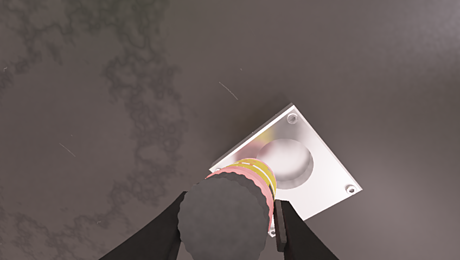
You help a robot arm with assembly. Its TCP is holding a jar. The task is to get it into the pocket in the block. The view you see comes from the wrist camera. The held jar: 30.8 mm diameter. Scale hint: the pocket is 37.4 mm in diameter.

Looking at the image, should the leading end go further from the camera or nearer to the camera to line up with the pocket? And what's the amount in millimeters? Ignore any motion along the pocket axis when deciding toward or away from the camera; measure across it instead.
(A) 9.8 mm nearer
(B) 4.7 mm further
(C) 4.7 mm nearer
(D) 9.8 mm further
C
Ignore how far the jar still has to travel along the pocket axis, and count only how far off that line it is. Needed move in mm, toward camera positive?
4.7 mm
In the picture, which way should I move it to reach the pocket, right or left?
right
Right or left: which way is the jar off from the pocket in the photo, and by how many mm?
Left, 21.0 mm
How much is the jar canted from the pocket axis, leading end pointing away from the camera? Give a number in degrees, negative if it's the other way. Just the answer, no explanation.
20
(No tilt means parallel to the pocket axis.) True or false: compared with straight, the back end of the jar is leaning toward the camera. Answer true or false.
true
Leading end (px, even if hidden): x=251, y=182
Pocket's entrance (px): x=283, y=165
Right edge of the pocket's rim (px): x=313, y=165
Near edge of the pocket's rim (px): x=283, y=138
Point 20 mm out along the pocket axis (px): x=287, y=181
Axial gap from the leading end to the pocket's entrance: 14.4 mm
